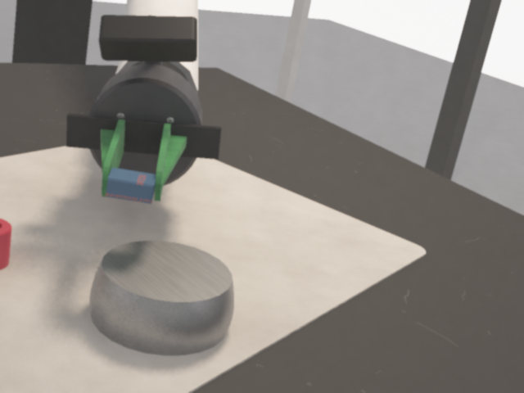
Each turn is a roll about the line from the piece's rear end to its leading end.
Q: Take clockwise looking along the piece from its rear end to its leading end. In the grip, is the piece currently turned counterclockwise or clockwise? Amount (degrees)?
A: Counterclockwise, 4 deg
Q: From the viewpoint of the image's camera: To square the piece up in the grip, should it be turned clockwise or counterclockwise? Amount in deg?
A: Counterclockwise, 4 deg
